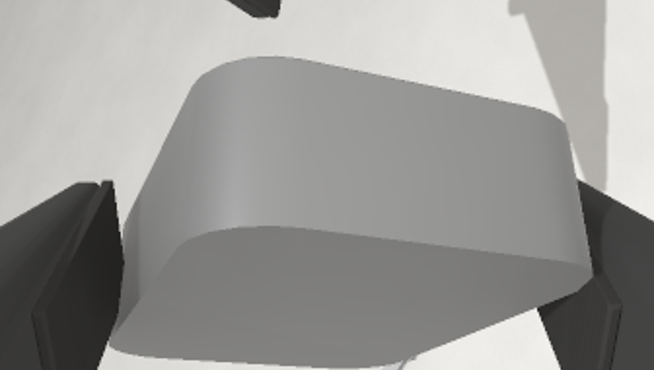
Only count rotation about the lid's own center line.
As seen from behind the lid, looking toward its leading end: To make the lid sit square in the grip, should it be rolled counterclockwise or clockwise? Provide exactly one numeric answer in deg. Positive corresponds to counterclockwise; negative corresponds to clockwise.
22
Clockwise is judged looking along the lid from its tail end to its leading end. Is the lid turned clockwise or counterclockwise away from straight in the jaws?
Clockwise
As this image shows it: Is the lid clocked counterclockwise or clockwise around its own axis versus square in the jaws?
Clockwise
